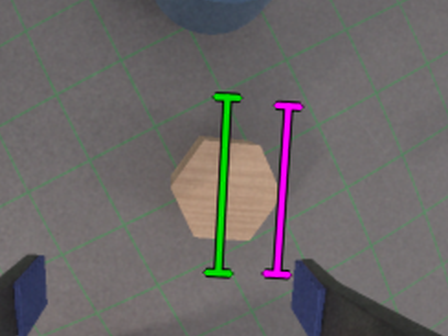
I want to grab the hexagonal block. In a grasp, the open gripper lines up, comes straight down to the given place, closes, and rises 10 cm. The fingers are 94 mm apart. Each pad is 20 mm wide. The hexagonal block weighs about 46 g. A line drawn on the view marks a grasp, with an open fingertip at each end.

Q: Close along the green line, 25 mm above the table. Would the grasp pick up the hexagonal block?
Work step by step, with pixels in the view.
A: Open fingertips: (218, 273) and (227, 97)
Way in: clear.
The fingers overlap it by 14 mm from their tips.
Width at the pads: 48 mm
Once gripped, the pads press on it head-on.
Weight: about 46 g
Center of mass: (223, 185), 0 mm horizontally from the middle of where it's gripped
The pads can hold that.
Answer: Yes
